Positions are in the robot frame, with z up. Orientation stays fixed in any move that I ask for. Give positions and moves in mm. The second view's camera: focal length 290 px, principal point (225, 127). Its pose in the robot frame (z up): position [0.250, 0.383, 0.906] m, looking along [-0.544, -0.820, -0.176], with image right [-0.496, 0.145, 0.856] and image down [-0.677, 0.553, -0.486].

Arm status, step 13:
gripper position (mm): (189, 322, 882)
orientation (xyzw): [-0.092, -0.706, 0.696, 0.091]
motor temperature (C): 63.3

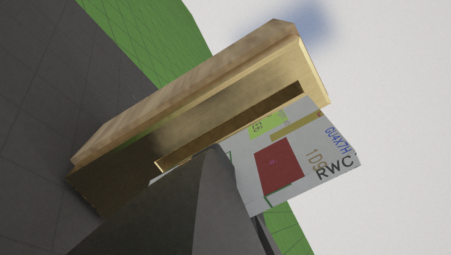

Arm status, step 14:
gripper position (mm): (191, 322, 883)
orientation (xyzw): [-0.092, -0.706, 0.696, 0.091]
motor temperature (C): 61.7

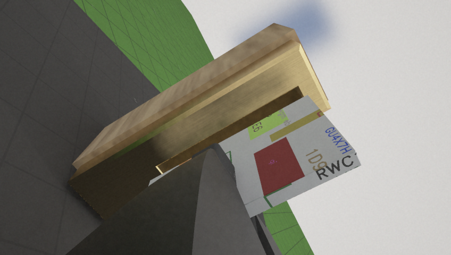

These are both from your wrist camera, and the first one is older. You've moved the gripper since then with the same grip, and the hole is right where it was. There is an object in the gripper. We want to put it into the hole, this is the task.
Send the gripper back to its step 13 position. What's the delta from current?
(-2, 0, -1)
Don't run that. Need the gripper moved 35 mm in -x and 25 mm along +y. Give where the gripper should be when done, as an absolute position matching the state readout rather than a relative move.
(156, 347, 883)
